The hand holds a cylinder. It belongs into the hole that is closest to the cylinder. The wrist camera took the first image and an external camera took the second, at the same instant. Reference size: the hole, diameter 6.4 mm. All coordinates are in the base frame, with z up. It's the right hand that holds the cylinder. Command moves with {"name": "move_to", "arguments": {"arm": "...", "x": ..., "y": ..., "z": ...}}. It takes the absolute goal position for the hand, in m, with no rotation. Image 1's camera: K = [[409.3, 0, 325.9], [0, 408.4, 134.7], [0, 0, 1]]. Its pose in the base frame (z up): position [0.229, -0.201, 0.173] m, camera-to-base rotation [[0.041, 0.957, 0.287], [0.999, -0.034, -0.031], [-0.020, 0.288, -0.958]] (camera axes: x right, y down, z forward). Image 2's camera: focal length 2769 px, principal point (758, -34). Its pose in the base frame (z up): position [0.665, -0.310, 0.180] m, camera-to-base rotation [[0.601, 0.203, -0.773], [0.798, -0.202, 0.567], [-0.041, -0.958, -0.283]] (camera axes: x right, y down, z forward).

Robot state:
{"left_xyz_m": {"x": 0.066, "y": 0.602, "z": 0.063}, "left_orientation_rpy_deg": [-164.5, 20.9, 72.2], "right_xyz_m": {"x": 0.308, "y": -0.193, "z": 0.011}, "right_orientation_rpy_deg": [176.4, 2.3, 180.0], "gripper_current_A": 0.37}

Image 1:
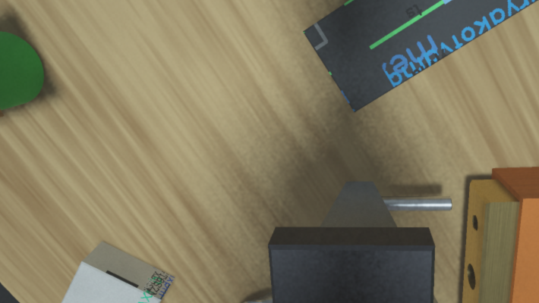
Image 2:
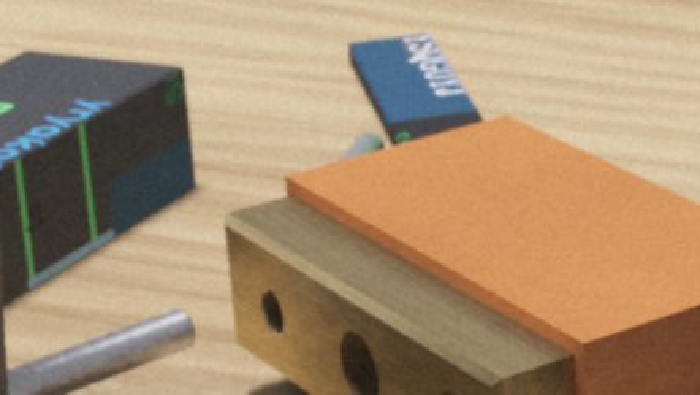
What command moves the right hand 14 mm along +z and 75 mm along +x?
{"name": "move_to", "arguments": {"arm": "right", "x": 0.383, "y": -0.193, "z": 0.025}}

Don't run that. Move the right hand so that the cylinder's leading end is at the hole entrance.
{"name": "move_to", "arguments": {"arm": "right", "x": 0.316, "y": -0.183, "z": 0.013}}
